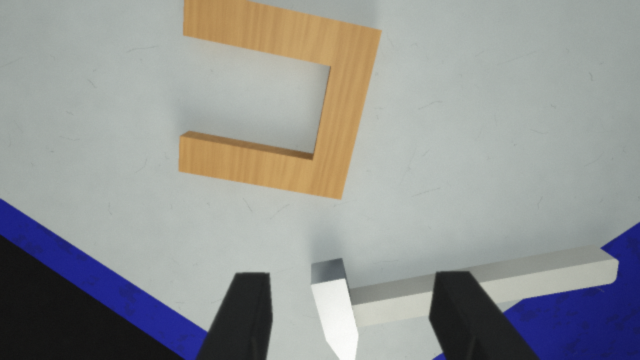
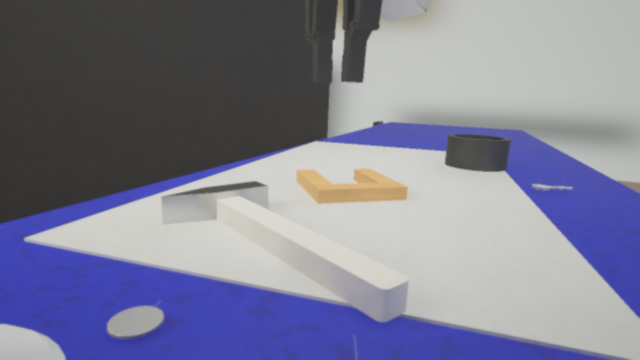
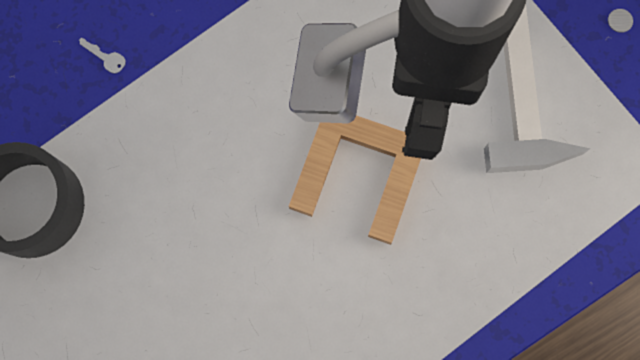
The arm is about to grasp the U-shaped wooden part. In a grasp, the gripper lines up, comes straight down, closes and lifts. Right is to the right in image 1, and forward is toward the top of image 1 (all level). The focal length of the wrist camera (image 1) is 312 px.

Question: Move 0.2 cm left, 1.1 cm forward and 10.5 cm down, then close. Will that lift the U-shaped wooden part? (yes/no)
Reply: no

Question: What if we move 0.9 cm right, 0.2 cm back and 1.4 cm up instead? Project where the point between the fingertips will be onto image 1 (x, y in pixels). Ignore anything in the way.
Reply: (392, 341)

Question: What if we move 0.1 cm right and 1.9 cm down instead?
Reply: (349, 256)

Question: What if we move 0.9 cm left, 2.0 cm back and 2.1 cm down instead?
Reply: (321, 298)
